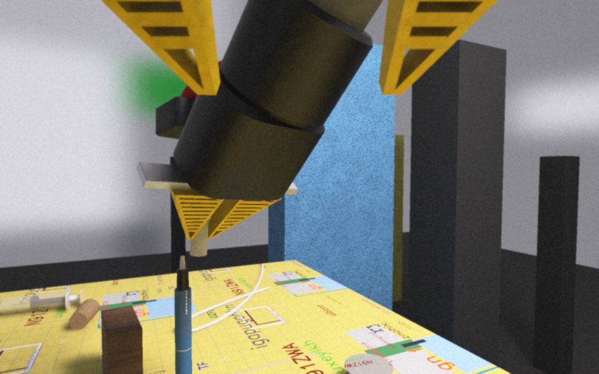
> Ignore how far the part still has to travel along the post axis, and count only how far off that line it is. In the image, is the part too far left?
No
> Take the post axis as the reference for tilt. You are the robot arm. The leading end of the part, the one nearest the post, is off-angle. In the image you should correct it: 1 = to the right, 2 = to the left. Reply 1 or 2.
1
